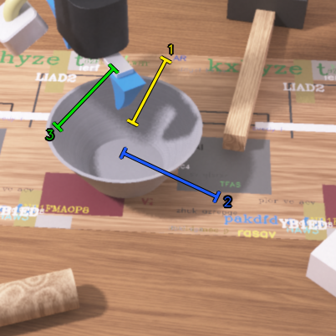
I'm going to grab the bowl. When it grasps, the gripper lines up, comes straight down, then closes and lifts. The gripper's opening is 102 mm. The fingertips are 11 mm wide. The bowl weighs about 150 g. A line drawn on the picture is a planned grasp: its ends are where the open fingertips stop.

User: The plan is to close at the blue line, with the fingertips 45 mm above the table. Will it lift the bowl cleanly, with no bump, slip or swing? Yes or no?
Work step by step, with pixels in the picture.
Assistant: Open fingertips: (123, 153) and (216, 196)
Way in: clear.
The fingers overlap it by 13 mm from their tips.
Width at the pads: 13 mm
Once gripped, the pads press on it about 25° from head-on.
Weight: about 150 g
Center of mass: (125, 149), 69 mm horizontally from the middle of where it's gripped
That's more twist than the pads can resist.
Answer: No
